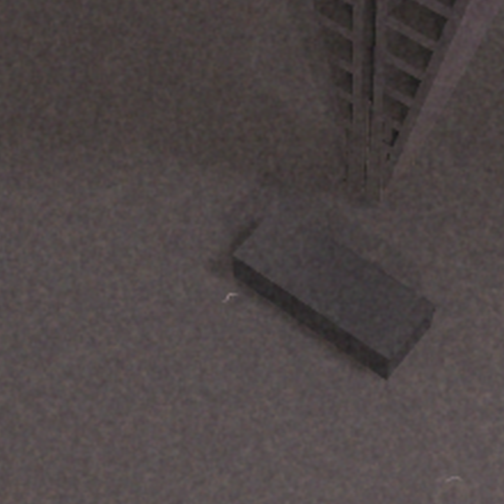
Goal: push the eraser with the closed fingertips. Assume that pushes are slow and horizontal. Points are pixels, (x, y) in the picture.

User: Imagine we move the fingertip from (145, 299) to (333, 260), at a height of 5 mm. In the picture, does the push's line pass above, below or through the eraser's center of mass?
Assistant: Above it

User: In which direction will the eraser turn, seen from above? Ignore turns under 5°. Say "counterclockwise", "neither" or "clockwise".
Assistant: clockwise
